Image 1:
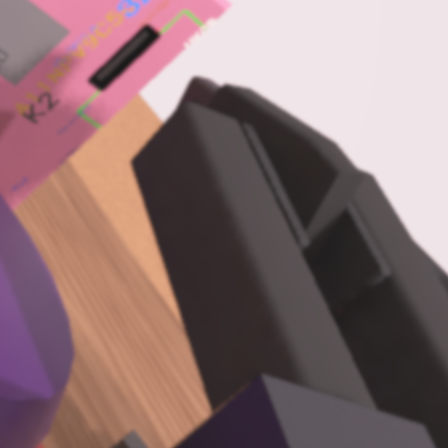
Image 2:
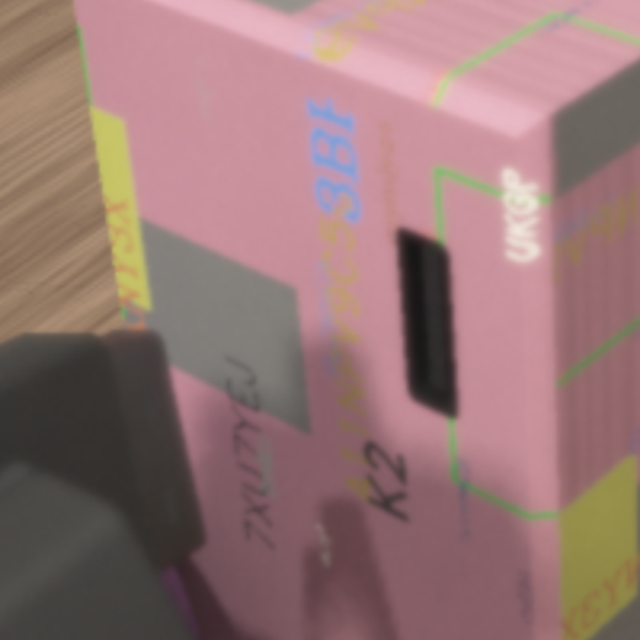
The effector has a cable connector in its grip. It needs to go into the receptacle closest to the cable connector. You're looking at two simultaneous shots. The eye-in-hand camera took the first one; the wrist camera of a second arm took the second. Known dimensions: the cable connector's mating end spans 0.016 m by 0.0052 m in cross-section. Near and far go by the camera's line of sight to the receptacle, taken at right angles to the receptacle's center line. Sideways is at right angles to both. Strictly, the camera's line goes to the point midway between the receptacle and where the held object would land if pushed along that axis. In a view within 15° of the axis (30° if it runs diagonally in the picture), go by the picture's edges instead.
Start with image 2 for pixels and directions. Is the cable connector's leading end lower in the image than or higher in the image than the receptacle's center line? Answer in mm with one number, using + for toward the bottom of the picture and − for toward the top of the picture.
-4.1
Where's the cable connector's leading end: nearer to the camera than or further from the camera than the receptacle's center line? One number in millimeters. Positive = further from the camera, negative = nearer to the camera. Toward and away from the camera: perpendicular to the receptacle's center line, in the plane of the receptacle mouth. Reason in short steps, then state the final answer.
Image 2: tip at (159, 438), receptacle at (427, 325)
Image 1: tip at (180, 117), receptacle at (124, 58)
Let g be the gap along the axis, d the offset away from image 2's camera, and s the offset downward in image 2
s ≈ -4.1 mm
In image 2 it looks 19.7 mm out along the axis: 0.8 g + 0.6 d + 0.01 s = 19.7
In image 1 it looks 13.3 mm out along the axis: 0.7 g - 0.42 d + 0.58 s = 13.3
Solving: g = 23.4 mm, d = 1.7 mm
Answer: 1.7
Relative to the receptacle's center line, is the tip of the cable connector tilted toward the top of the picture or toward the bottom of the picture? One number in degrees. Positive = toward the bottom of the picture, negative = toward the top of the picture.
3
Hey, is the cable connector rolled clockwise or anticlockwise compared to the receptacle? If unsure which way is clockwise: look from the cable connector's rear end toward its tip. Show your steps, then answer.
Across its tip, its midline runs from (135, 328) to (183, 545)
Matched to the receptacle, that would run from (162, 333) to (156, 538)
So it's rolled about 17° anticlockwise
Answer: anticlockwise
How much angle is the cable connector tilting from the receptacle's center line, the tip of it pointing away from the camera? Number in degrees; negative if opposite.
13
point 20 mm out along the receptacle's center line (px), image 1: (175, 122)
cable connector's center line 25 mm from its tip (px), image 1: (299, 203)
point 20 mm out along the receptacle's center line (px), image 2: (239, 455)
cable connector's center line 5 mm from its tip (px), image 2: (110, 465)
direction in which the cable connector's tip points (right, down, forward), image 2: [0.50, -0.29, 0.82]
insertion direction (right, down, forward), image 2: [0.61, -0.44, 0.66]
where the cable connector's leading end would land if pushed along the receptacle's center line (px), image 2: (386, 287)
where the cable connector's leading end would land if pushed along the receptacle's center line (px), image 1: (118, 41)
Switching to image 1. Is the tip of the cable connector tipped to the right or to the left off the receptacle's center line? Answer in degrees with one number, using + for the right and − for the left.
-13
